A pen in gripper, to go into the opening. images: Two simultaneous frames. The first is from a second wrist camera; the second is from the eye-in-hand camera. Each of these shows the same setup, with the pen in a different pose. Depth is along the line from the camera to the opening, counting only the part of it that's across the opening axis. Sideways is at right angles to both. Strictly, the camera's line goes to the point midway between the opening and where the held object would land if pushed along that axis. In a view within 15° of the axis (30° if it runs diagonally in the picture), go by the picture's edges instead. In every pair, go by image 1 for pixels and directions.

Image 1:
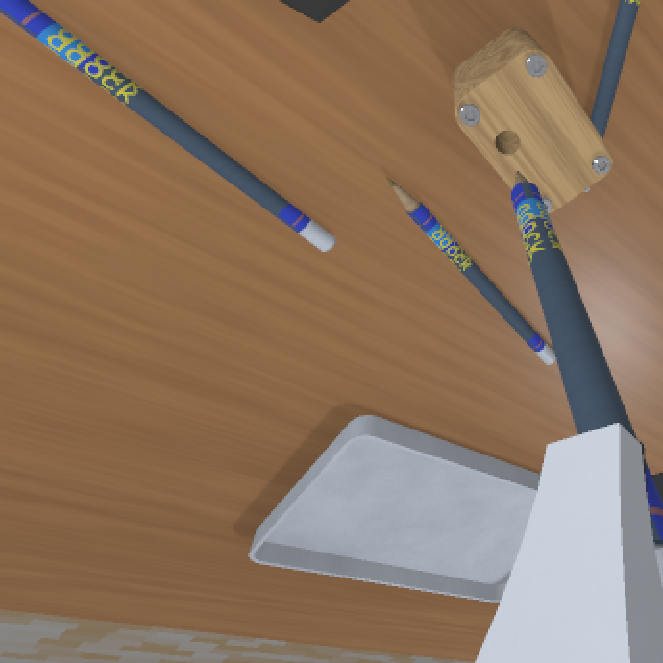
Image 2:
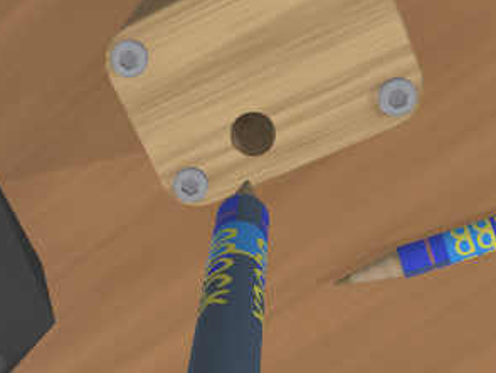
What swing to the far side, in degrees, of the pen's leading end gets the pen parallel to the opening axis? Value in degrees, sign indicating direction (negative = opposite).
0
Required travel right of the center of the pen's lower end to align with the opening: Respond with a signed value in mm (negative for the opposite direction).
0.0
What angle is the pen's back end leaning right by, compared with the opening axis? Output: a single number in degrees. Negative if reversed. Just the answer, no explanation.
0
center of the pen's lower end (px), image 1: (517, 172)
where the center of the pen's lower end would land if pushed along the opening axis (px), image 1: (507, 142)

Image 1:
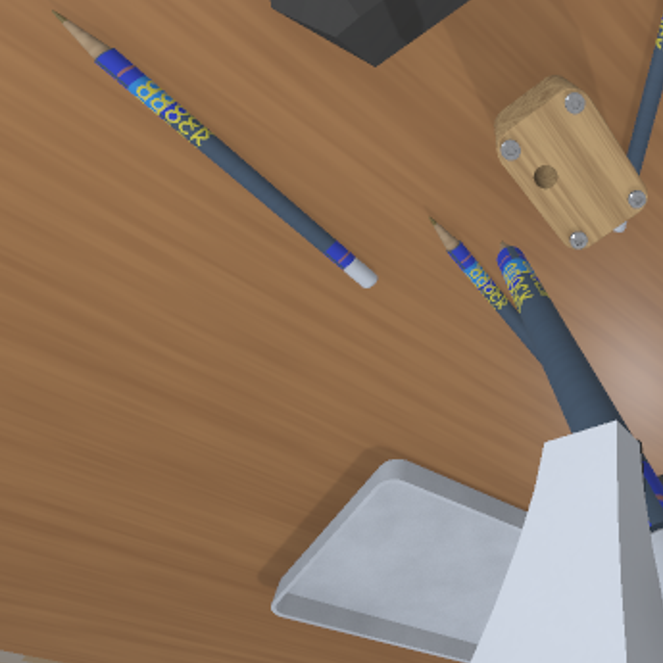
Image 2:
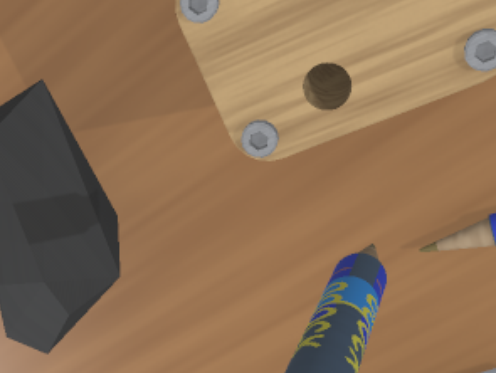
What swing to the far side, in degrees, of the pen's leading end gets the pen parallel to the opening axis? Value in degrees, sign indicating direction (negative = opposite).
-3
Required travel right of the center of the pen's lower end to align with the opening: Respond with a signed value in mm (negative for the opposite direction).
19.4
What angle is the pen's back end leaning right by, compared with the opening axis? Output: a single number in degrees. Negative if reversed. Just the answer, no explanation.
8
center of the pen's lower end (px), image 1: (502, 242)
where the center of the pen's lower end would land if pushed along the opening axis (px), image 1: (499, 216)

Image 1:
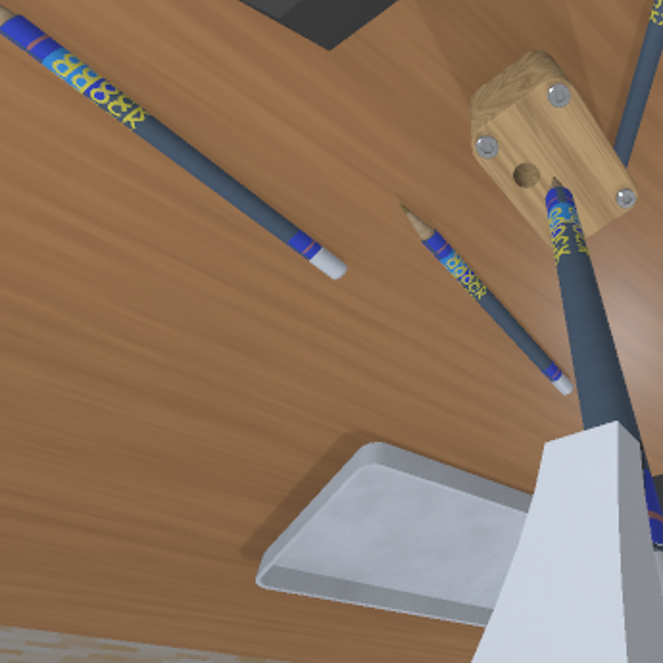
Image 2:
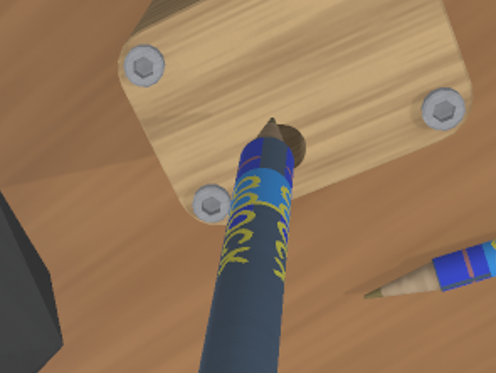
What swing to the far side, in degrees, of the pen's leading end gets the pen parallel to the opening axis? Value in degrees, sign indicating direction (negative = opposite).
-1
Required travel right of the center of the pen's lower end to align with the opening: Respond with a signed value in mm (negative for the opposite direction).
-8.3
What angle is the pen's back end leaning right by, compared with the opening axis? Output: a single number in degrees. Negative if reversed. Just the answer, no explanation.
-3
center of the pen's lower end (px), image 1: (554, 177)
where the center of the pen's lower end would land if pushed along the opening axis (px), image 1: (550, 166)

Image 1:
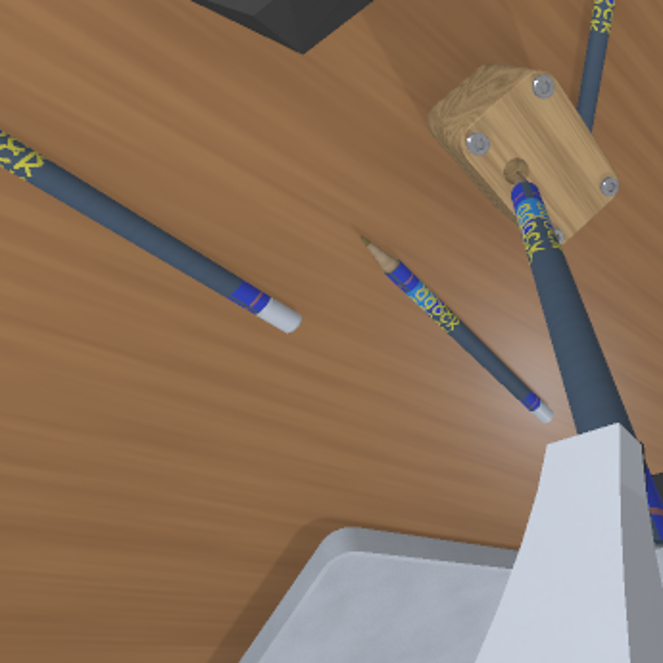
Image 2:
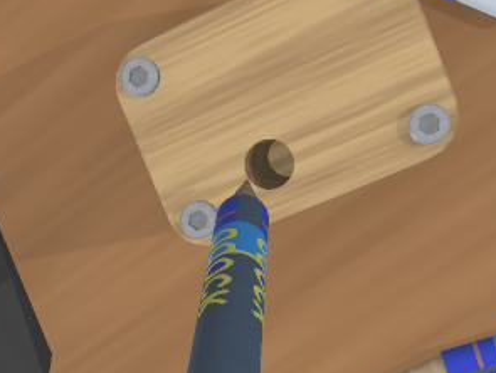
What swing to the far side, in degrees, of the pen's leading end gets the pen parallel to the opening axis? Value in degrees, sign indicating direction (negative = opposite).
-7
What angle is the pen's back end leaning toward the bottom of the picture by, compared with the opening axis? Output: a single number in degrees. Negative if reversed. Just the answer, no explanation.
15
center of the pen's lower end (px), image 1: (517, 172)
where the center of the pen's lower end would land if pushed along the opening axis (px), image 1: (507, 166)

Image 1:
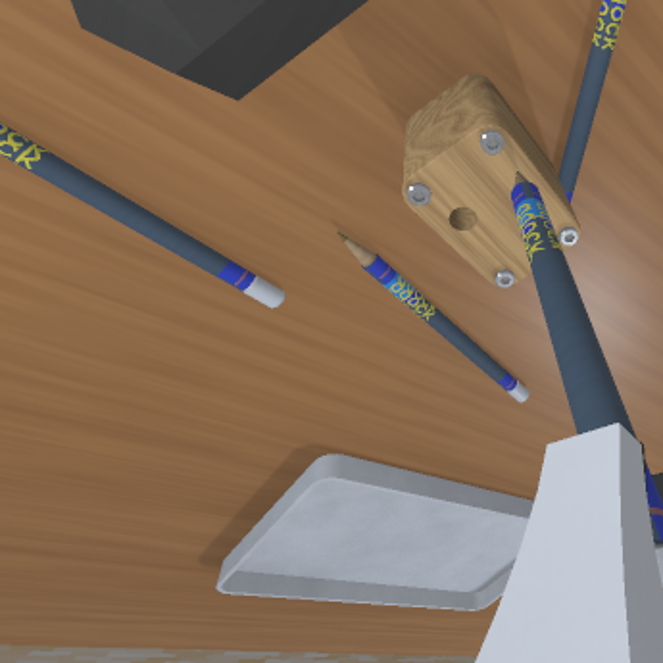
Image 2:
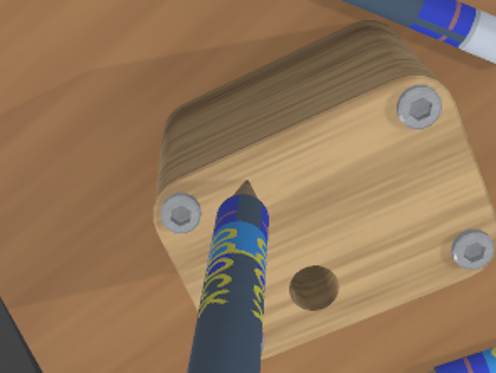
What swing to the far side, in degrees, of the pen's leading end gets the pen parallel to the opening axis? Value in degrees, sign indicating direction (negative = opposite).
-5
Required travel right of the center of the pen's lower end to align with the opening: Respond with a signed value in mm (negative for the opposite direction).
-19.4
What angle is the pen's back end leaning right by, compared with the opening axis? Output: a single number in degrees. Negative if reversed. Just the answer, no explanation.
0
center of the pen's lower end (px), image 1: (517, 172)
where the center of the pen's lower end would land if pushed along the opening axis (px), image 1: (517, 171)

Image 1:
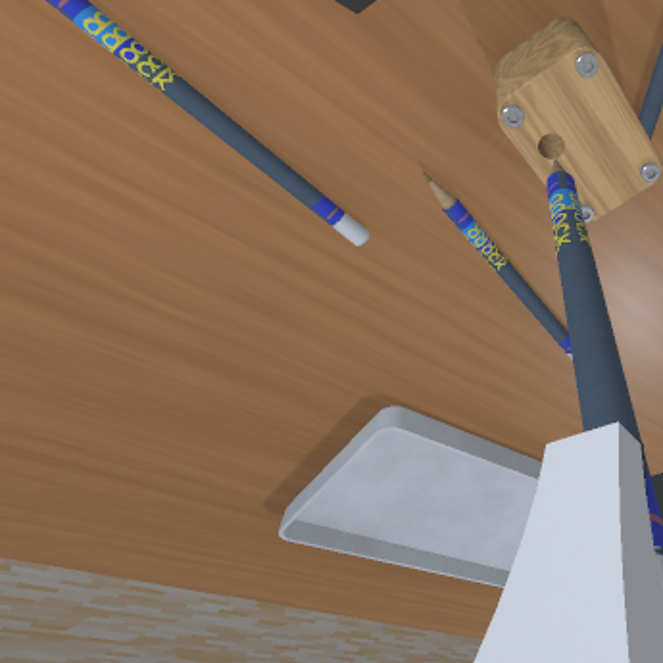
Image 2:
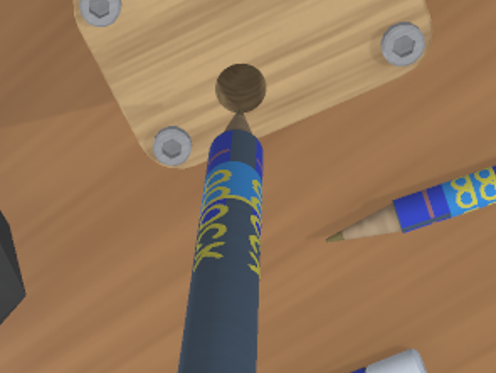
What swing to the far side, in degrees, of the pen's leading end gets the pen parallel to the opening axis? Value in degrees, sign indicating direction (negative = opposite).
-1
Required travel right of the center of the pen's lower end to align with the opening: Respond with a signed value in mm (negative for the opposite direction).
-0.1
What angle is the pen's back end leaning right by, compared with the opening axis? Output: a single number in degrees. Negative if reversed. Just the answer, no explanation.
-2
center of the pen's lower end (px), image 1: (555, 160)
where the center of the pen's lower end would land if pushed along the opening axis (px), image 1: (551, 146)
